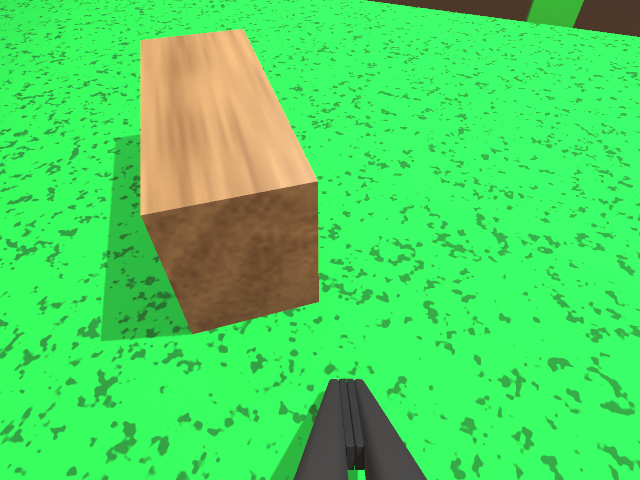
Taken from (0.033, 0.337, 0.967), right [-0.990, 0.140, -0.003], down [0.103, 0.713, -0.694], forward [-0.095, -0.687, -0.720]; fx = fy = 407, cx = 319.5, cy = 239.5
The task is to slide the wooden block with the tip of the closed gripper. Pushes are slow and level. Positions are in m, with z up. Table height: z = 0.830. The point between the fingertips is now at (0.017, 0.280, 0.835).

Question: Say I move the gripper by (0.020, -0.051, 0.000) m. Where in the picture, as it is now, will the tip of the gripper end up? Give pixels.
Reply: (276, 277)

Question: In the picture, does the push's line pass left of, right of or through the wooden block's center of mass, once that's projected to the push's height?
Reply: Through it

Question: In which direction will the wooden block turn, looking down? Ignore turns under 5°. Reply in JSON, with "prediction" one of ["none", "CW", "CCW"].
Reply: {"prediction": "none"}

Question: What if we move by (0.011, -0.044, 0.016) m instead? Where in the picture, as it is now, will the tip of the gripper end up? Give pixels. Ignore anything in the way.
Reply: (298, 262)
